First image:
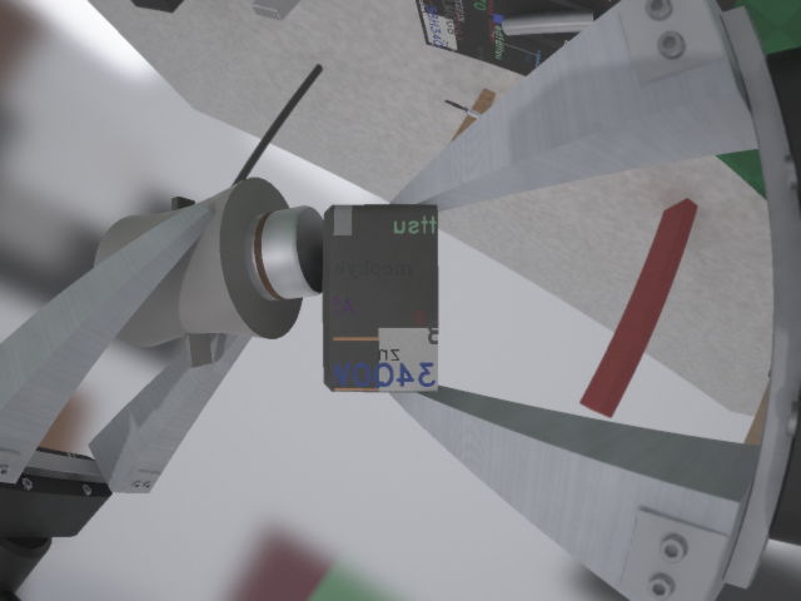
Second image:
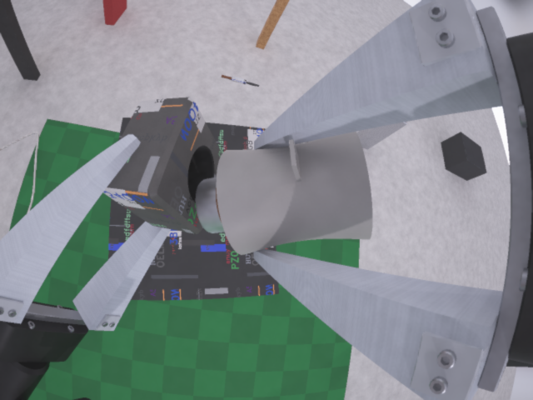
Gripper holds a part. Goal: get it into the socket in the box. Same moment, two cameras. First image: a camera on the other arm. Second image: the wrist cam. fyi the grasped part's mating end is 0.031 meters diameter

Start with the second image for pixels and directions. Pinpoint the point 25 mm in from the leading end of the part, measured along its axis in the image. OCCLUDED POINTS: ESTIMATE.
(249, 200)
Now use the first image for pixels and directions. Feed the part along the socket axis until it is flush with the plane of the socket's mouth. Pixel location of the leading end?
(329, 249)
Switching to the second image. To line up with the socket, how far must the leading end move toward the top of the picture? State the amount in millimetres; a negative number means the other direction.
+18
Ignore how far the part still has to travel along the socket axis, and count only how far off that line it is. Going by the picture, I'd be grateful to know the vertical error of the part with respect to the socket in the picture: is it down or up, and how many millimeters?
Down, 18 mm
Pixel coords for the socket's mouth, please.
(202, 174)
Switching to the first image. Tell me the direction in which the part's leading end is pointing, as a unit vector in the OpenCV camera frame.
[0.97, -0.10, -0.21]
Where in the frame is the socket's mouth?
(335, 277)
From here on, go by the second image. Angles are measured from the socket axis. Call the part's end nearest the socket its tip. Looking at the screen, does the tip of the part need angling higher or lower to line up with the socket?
Higher
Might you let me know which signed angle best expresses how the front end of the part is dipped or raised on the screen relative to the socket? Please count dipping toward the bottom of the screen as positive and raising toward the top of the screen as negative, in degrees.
+14°
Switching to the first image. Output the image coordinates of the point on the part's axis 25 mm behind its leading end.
(254, 259)
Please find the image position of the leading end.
(315, 249)
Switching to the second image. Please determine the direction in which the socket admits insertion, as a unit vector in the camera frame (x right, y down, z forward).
[-0.97, -0.11, 0.22]
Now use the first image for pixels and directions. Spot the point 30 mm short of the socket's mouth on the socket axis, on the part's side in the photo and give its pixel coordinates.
(259, 278)
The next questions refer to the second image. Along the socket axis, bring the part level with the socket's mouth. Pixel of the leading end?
(200, 205)
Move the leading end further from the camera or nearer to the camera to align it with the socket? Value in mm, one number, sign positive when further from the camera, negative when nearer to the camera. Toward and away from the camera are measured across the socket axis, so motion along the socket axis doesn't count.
-2
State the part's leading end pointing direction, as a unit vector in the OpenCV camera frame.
[-0.97, 0.14, 0.21]
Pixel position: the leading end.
(207, 206)
